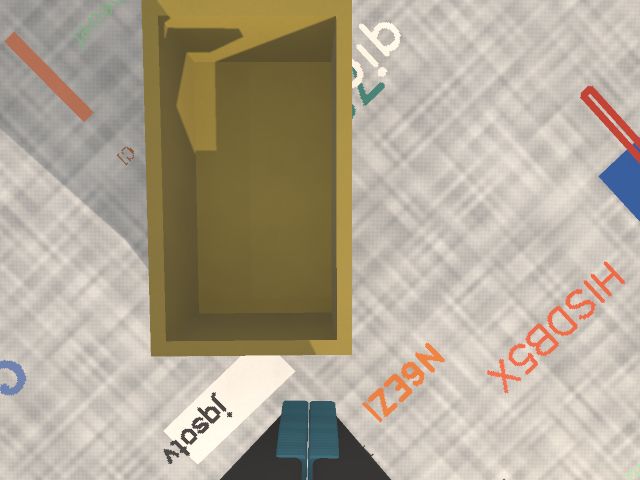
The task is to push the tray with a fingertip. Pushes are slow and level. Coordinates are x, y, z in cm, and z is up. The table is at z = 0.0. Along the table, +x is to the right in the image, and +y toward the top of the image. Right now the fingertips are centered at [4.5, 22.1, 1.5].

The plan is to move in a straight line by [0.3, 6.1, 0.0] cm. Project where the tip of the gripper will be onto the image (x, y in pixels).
[317, 222]

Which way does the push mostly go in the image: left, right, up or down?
up

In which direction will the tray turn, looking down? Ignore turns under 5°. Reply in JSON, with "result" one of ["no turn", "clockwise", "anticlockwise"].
{"result": "anticlockwise"}

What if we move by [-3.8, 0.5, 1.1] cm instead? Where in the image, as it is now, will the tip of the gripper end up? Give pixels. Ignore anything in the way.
[173, 422]

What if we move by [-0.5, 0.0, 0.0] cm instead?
[293, 419]
